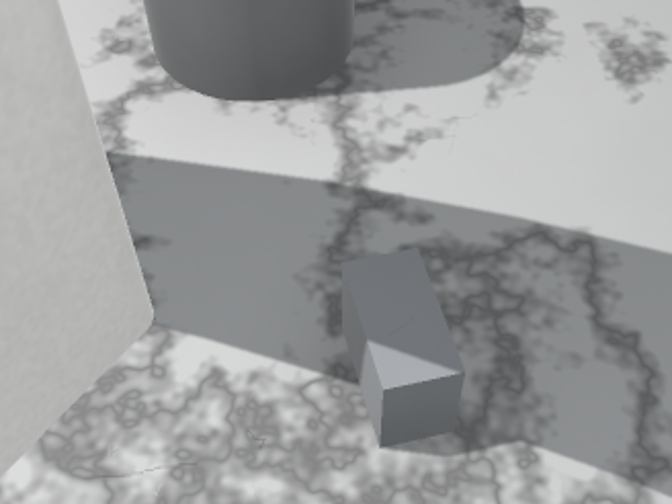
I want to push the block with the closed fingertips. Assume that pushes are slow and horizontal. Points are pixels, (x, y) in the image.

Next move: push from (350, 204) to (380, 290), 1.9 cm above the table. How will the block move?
It slides along with almost no turn.

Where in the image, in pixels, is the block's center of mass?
(398, 348)

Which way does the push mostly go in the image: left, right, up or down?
down
